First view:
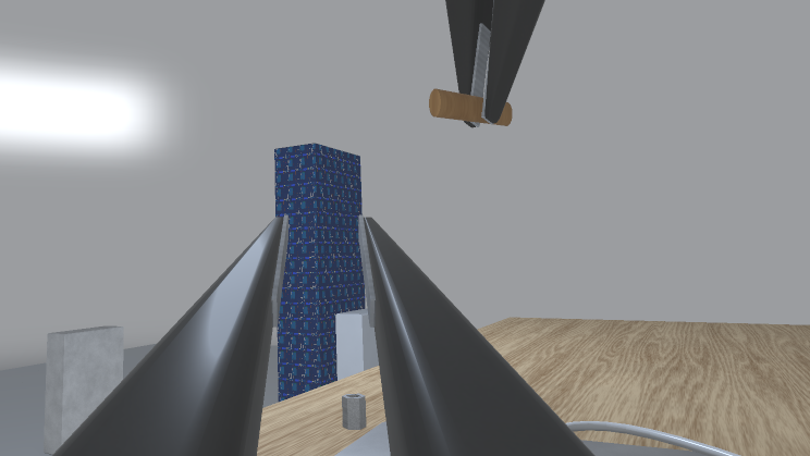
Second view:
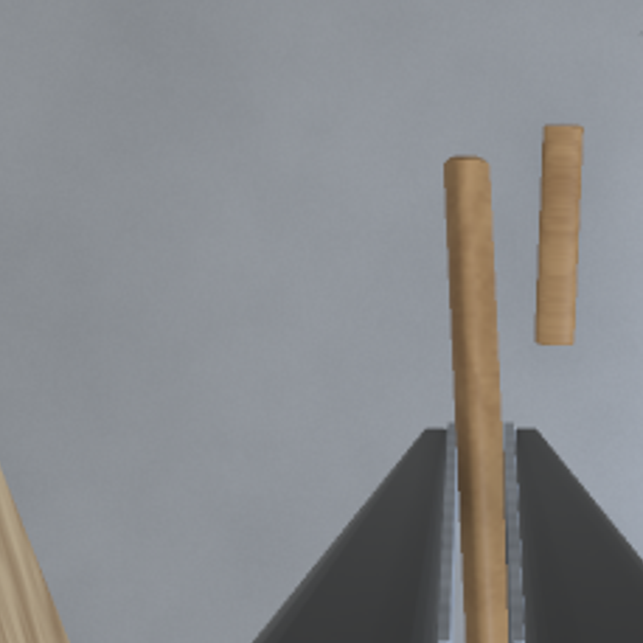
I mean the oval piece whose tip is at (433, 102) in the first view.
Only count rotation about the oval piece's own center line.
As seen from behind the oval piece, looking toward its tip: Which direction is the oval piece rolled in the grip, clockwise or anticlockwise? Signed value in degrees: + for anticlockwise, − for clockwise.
7
